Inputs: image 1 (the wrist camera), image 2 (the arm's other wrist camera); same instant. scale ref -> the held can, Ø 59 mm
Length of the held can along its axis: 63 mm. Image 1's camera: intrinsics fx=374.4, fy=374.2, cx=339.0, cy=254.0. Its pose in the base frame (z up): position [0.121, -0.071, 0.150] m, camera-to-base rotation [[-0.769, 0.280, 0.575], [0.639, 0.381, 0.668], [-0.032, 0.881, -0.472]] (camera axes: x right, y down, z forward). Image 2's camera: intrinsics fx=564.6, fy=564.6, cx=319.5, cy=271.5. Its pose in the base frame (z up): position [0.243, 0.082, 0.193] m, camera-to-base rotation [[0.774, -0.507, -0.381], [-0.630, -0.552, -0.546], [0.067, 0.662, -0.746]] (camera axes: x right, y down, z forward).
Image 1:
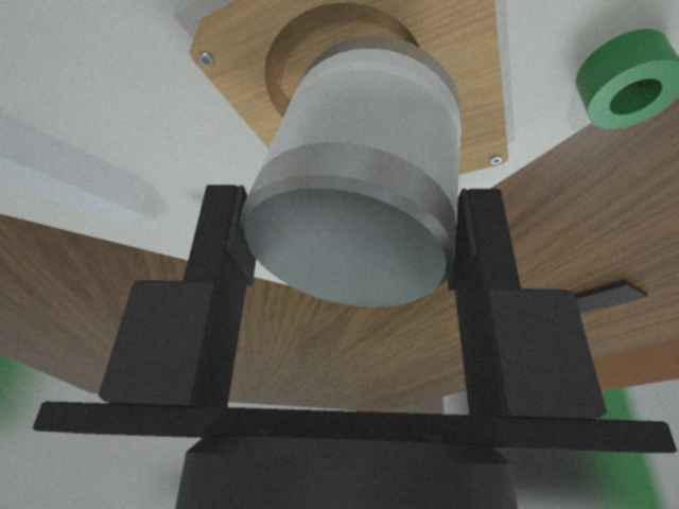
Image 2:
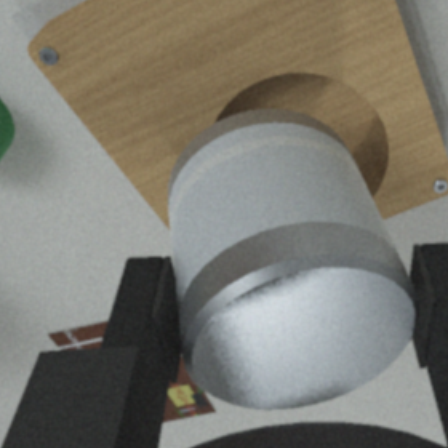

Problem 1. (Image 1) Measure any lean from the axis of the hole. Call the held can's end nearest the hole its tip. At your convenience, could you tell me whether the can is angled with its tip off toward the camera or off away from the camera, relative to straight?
Away
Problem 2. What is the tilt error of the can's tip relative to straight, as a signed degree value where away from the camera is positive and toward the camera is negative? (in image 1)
+6°
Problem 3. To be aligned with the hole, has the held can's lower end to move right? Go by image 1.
No
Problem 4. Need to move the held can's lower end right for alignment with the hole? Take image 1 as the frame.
No
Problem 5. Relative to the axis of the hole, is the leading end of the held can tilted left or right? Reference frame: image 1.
Right
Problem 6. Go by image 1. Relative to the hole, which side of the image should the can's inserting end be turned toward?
Left
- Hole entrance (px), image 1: (344, 87)
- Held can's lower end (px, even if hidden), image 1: (376, 117)
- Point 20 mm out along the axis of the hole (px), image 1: (343, 124)
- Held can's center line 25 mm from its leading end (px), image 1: (365, 164)
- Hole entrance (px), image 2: (299, 161)
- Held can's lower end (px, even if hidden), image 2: (263, 189)
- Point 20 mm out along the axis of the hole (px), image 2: (301, 194)
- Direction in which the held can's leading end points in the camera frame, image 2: [-0.24, -0.71, 0.66]
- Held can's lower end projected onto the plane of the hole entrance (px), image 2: (263, 162)
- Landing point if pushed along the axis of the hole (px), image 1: (375, 87)
